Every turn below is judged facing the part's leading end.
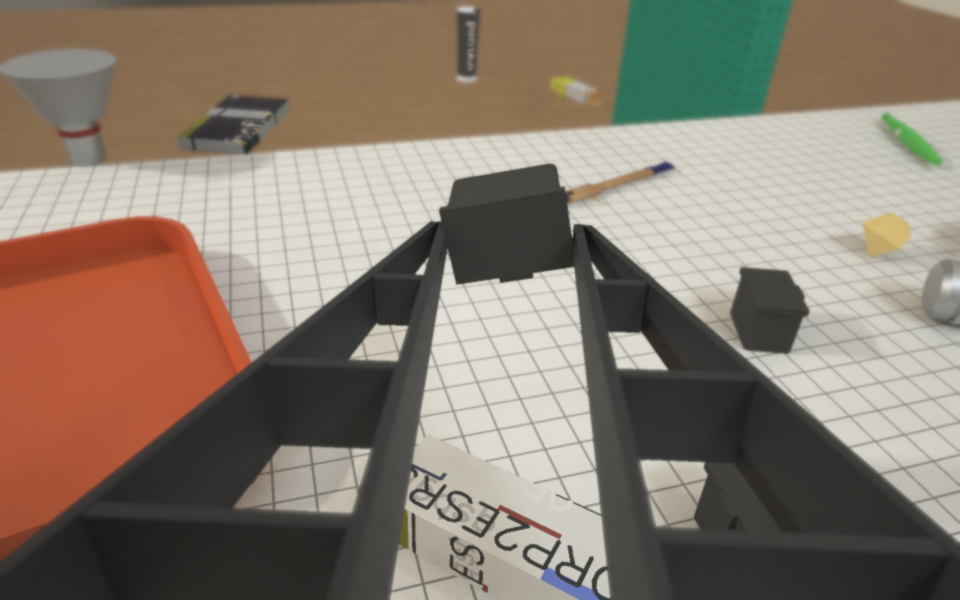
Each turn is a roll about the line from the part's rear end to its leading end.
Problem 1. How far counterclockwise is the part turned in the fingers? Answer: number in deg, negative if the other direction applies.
-11
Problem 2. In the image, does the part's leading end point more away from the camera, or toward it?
away
